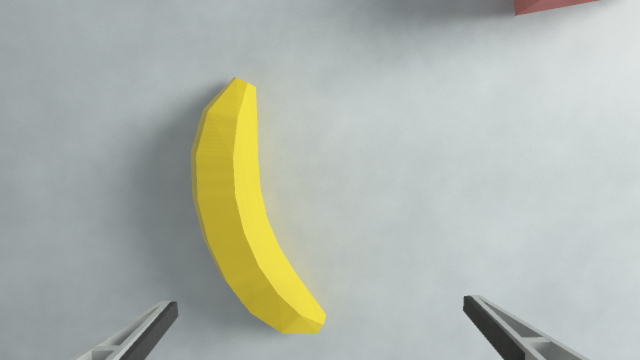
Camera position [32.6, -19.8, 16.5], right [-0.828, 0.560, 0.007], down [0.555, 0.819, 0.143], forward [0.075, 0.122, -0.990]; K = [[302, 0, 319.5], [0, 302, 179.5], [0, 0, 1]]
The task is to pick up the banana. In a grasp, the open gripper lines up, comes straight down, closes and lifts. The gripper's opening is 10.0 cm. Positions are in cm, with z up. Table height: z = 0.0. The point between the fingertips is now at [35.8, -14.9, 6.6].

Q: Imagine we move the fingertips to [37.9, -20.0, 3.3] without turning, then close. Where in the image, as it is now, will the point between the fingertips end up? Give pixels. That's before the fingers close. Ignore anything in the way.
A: [215, 199]

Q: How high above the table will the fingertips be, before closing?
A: 3.3 cm

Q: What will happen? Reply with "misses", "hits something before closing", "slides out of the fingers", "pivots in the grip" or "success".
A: misses
